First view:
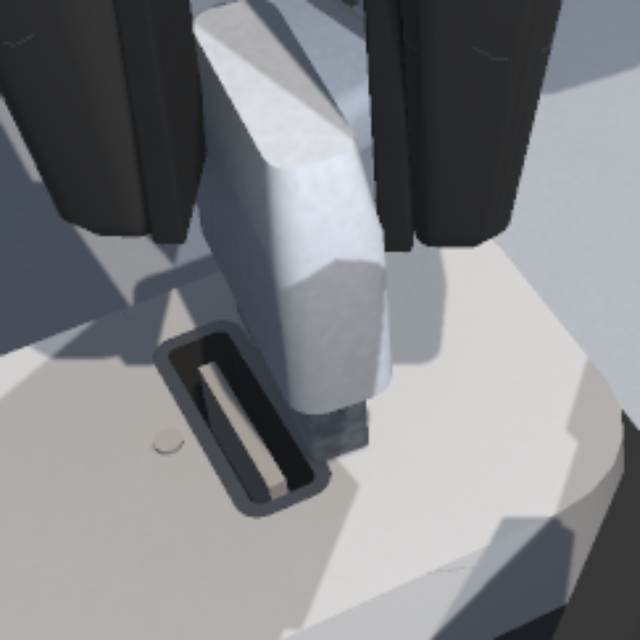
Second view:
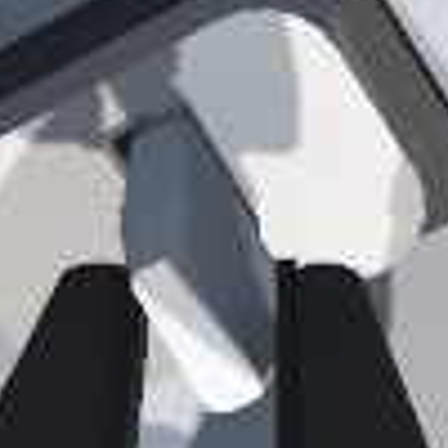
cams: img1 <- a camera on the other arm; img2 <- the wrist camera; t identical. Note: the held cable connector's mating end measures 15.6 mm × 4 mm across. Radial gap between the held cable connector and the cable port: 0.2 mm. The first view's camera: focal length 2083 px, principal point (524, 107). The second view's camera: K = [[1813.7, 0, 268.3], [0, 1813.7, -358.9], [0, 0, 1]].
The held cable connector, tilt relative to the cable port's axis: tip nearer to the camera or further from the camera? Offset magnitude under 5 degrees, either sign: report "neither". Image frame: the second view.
neither
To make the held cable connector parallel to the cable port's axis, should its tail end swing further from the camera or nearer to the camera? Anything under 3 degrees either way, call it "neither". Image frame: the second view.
neither
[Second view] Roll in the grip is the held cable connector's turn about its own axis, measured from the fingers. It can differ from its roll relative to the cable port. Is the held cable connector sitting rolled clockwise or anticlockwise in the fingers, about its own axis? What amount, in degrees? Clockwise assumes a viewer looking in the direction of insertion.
Anticlockwise, 28 degrees
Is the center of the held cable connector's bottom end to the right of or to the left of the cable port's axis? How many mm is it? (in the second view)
Right, 3.3 mm
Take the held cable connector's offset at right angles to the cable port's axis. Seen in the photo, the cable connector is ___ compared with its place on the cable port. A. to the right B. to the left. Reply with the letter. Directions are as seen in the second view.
A
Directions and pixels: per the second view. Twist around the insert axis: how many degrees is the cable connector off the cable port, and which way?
4°, clockwise
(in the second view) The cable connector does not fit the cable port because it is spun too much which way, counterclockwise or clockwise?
clockwise
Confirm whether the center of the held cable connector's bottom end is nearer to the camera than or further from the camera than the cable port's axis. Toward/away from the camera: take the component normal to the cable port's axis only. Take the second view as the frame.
Nearer
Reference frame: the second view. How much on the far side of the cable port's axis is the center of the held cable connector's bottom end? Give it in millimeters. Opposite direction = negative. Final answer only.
-3.6
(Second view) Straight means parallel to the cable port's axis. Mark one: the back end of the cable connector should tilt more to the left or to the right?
left
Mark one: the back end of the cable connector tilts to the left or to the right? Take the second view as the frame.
right
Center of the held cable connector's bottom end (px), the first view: (301, 375)
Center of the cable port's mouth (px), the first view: (239, 414)
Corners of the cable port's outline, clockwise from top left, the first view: (164, 352), (225, 328), (318, 480), (254, 508)
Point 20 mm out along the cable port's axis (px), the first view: (195, 192)
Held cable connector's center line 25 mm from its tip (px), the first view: (272, 97)
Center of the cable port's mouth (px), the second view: (170, 192)
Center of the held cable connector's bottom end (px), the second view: (207, 169)
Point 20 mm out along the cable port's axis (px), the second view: (147, 310)
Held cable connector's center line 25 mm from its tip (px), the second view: (198, 326)
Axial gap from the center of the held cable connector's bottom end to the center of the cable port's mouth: 0.5 mm
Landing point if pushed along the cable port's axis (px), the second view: (207, 166)
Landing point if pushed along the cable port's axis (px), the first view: (302, 381)
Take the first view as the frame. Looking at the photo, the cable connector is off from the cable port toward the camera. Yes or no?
No
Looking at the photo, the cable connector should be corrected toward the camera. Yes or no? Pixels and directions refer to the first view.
Yes
